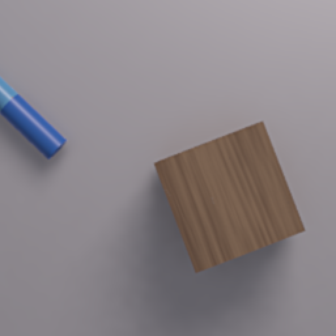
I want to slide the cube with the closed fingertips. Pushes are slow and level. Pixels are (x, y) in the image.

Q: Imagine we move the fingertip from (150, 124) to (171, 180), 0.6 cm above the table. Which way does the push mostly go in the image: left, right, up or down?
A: down

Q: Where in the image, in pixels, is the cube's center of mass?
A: (228, 193)

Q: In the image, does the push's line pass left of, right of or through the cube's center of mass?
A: Left of it

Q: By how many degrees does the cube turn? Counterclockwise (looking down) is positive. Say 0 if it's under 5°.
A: 30
